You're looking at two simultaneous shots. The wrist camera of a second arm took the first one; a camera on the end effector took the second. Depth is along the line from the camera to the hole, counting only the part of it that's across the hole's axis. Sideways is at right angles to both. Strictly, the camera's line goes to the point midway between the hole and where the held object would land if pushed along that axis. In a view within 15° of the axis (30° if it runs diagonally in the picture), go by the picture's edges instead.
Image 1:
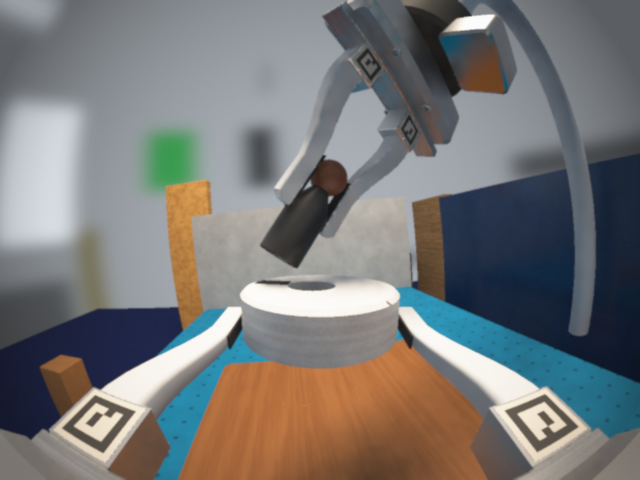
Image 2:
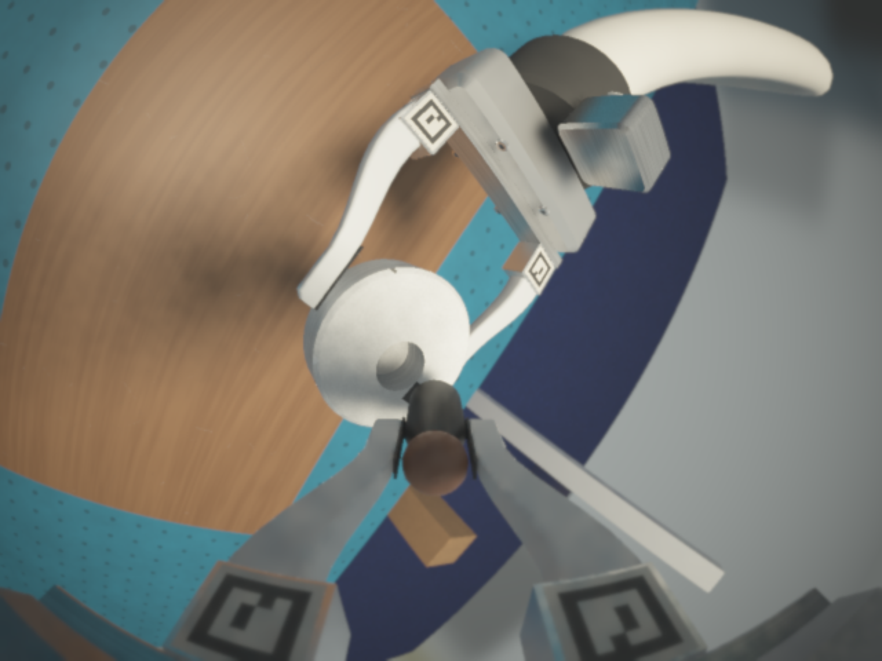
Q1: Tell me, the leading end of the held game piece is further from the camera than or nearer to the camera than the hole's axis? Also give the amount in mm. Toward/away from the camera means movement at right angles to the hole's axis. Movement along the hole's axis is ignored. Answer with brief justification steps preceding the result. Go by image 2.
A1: Image 2: leading end at (435, 403), hole at (401, 366)
Image 1: leading end at (278, 257), hole at (311, 285)
Let g be the gap along the axis, d the offset away from image 2's camera, and s the offset downward in image 2
s ≈ 1.0 mm
In image 2 it looks 16.4 mm out along the axis: 0.6 g + 0.8 d - 0.01 s = 16.4
In image 1 it looks 10.4 mm out along the axis: 0.98 g + 0.03 d + 0.2 s = 10.4
Solving: g = 10.0 mm, d = 13.0 mm
Answer: further, 13.0 mm
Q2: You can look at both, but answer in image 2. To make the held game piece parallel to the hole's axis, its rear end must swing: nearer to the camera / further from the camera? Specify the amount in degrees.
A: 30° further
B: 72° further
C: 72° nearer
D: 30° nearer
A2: A
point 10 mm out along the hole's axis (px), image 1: (311, 258)
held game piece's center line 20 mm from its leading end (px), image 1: (305, 213)
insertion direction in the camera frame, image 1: [0.00, 1.00, 0.03]
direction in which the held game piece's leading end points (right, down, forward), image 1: [-0.51, 0.84, -0.17]
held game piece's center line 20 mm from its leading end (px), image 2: (435, 430)
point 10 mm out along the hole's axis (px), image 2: (415, 380)
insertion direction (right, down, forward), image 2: [-0.52, -0.34, 0.79]
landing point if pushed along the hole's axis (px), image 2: (420, 389)
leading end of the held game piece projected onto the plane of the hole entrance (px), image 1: (278, 283)
